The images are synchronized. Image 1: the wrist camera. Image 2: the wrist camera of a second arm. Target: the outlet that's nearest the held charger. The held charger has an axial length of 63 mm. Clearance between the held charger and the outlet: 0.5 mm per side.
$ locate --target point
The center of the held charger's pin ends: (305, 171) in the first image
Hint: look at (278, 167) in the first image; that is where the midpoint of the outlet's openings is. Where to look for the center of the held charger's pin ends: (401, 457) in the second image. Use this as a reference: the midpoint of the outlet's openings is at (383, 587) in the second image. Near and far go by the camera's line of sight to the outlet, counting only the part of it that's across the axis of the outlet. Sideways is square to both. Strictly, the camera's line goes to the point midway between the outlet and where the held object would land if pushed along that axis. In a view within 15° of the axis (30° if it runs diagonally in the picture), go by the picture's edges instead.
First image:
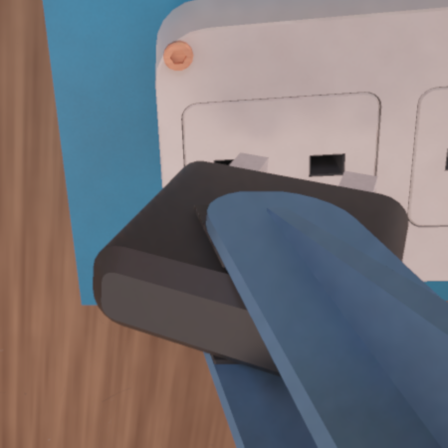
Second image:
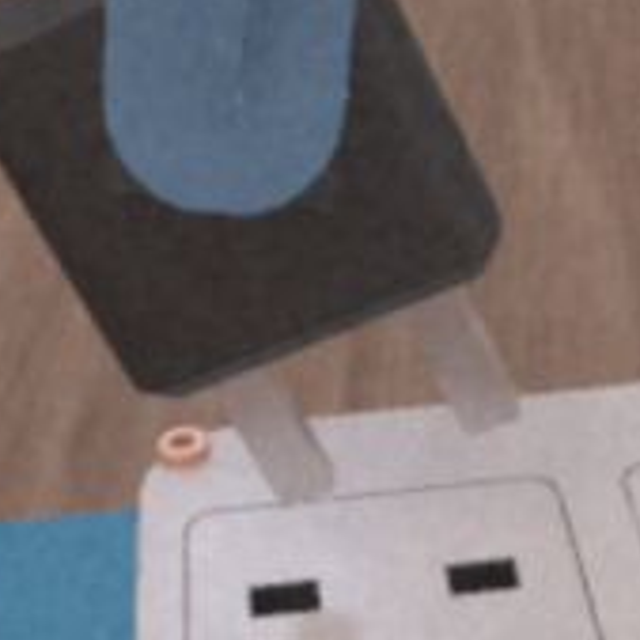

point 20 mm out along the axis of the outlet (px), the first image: (293, 207)
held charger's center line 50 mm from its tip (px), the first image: (243, 282)
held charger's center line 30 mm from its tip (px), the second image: (276, 230)
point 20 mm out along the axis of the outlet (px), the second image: (370, 439)
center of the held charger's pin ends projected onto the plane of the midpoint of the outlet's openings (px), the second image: (409, 555)
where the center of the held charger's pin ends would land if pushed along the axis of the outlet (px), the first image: (293, 146)
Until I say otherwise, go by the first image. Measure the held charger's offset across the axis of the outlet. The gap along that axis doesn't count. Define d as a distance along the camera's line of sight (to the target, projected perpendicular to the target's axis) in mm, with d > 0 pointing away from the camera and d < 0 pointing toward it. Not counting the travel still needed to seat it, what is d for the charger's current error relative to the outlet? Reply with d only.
-3.8
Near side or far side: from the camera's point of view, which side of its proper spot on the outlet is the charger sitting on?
Near side
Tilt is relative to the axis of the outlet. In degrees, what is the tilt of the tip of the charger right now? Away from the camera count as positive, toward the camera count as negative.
+12°
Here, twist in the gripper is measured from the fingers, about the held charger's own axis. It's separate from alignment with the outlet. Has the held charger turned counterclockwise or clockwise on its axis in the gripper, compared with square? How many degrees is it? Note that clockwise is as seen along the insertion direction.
clockwise, 1°
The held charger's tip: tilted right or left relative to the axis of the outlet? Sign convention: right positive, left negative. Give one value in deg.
18
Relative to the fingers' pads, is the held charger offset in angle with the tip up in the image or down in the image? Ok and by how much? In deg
up, 3°
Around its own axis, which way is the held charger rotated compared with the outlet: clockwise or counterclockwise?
clockwise
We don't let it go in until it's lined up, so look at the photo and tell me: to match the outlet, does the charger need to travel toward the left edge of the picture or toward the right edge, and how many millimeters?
Toward the left edge, 5.0 mm
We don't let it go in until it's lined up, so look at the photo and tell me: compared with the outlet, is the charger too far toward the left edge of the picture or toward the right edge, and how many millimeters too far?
Toward the right edge, 5.0 mm
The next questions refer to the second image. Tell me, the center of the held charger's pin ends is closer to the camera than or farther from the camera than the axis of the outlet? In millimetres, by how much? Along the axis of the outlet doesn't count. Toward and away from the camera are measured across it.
farther, 5.4 mm
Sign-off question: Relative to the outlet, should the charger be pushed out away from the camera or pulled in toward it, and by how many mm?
In toward the camera, 5.4 mm
